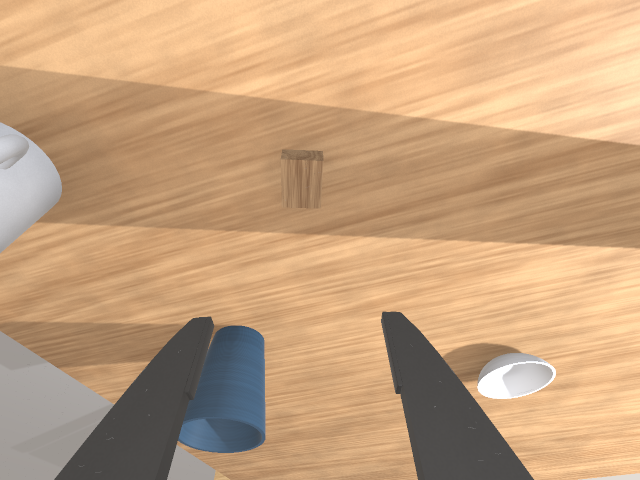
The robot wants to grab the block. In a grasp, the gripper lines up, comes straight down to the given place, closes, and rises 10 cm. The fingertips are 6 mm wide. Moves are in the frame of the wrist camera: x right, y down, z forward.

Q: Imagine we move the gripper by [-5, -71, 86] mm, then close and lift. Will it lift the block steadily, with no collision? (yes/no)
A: yes
